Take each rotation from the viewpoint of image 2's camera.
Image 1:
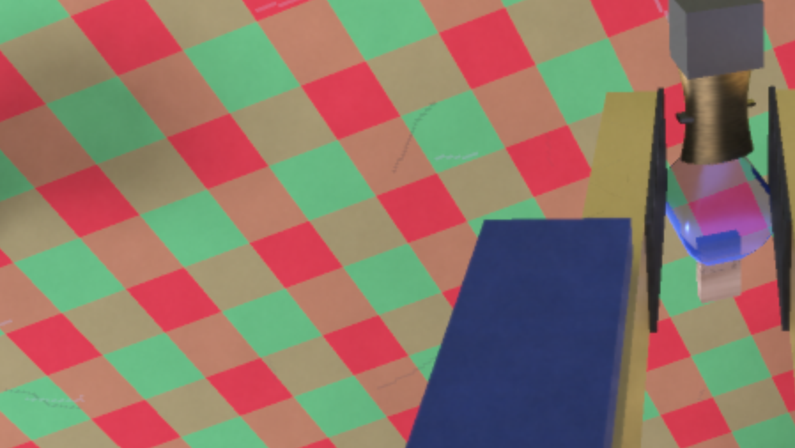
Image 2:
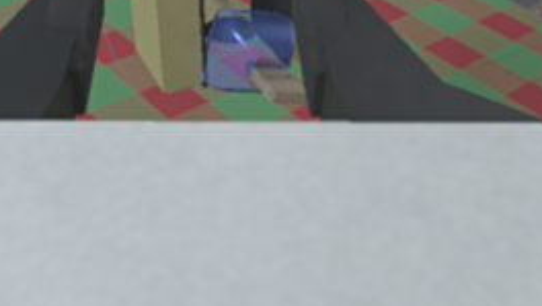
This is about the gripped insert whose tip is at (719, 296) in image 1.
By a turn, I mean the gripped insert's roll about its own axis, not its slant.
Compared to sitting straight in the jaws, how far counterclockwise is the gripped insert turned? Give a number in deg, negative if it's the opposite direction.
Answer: -18
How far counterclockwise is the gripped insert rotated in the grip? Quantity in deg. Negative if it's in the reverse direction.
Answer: -18
